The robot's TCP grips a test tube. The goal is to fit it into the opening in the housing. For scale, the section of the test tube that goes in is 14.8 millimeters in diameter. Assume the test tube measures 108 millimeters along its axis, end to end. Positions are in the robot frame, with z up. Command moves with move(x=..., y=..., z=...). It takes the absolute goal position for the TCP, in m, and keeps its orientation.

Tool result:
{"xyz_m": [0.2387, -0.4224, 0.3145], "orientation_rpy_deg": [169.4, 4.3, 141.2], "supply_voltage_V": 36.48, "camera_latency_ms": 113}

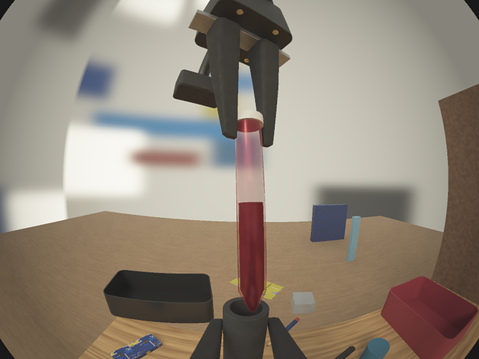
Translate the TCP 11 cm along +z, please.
move(x=0.2387, y=-0.4224, z=0.4245)
